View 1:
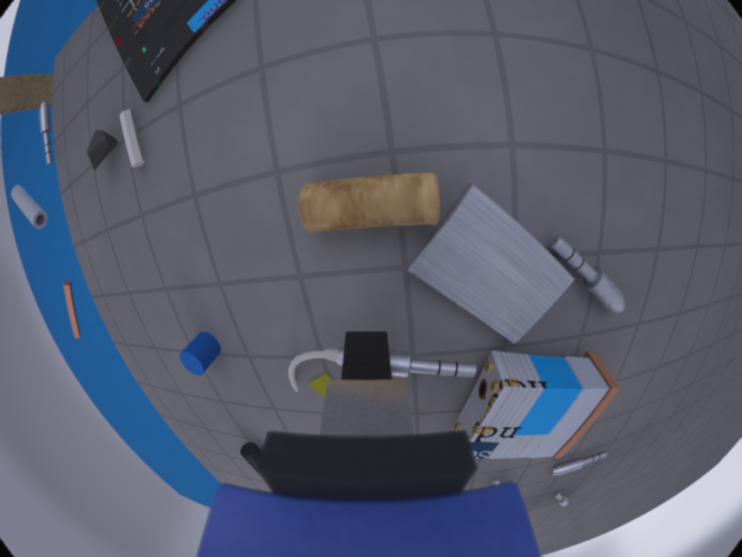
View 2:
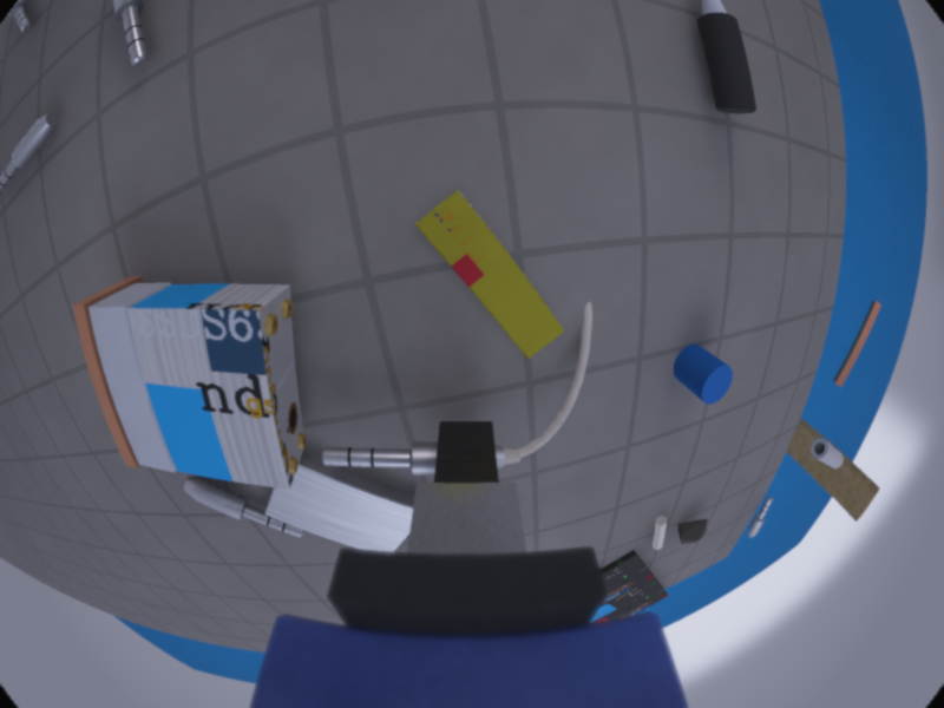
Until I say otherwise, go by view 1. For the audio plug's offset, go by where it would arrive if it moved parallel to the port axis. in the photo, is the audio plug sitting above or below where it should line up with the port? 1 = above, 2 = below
1
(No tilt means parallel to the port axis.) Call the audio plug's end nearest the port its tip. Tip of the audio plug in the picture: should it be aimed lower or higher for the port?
lower
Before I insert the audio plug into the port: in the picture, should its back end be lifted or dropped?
Lifted
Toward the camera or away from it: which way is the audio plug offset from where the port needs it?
Toward
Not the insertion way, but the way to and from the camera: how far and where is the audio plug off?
10.3 mm too close to the camera
